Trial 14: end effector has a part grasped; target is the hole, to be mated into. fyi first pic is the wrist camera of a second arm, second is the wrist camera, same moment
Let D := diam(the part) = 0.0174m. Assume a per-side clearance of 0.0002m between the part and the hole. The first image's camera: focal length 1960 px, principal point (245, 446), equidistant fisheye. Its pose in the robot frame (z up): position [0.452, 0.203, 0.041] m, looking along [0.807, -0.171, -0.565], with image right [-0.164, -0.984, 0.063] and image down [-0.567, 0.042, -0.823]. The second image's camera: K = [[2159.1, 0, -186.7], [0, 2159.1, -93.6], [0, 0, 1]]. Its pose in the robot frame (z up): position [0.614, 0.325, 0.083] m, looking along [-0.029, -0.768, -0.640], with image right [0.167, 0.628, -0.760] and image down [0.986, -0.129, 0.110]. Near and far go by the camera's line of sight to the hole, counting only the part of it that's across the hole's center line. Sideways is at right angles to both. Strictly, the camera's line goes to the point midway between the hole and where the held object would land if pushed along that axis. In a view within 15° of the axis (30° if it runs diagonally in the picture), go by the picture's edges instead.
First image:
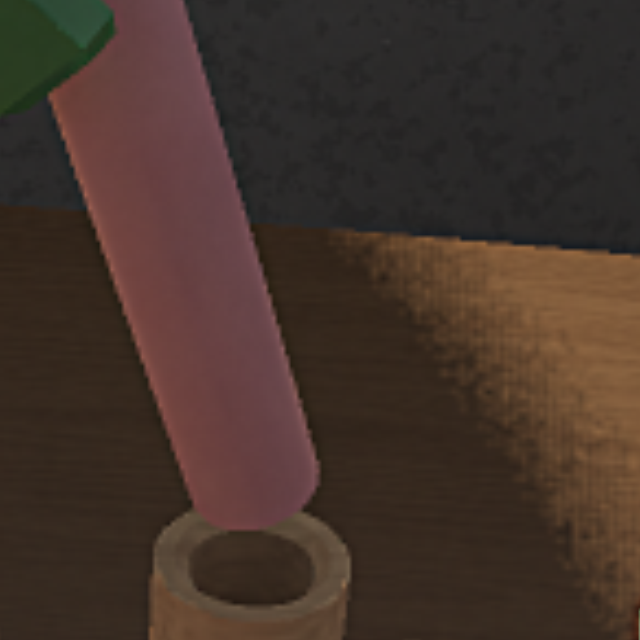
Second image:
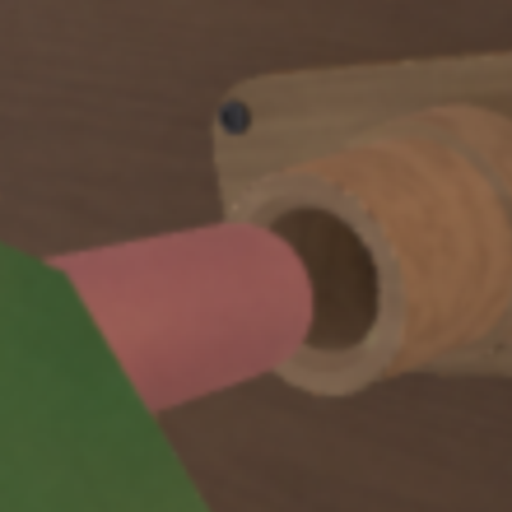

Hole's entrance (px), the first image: (252, 557)
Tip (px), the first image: (254, 482)
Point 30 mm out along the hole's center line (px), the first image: (267, 373)
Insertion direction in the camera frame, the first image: [-0.06, 0.82, 0.57]
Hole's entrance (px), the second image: (308, 283)
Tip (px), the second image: (239, 298)
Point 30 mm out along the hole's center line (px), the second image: (142, 342)
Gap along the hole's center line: 13.6 mm
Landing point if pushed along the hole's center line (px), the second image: (311, 272)
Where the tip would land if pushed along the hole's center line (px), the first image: (248, 563)
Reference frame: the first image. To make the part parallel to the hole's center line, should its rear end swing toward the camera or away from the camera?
Away
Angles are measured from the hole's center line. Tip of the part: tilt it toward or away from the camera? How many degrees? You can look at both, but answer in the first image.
Toward, 11°
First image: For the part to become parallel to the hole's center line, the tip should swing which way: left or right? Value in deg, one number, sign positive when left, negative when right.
+16
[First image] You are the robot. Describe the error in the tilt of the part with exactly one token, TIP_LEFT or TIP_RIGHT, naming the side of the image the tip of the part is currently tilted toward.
TIP_RIGHT
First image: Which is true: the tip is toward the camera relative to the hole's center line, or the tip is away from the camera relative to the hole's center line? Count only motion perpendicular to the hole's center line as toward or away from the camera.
Toward
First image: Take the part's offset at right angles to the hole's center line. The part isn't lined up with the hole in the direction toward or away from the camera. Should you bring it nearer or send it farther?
Farther
